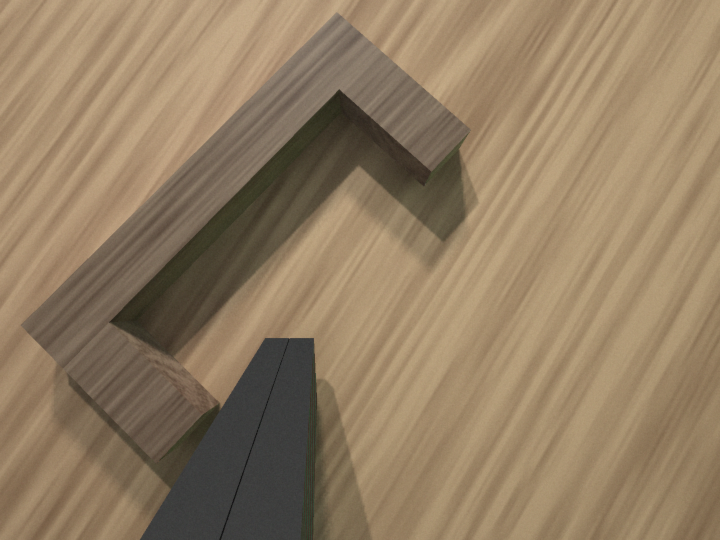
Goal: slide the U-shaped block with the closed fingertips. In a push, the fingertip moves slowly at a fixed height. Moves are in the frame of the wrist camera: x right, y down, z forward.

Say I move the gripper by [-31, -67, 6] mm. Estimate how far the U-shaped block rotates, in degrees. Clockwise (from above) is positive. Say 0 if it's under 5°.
34

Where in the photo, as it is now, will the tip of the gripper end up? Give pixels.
[176, 101]

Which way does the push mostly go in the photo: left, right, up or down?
up

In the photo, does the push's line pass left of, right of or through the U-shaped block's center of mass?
Left of it

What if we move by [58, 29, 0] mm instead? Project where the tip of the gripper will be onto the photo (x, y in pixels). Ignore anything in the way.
[531, 482]

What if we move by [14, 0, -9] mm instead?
[350, 375]
